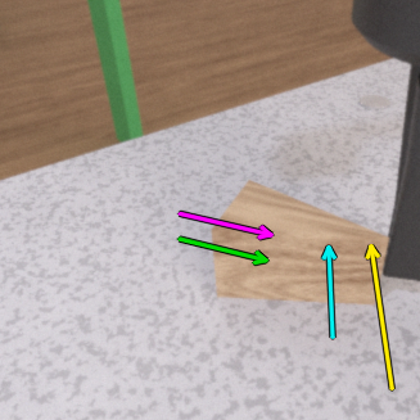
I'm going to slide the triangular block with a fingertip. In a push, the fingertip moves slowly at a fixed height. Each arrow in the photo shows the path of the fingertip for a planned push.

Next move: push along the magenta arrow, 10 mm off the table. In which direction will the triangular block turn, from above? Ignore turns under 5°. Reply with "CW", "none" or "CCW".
CW
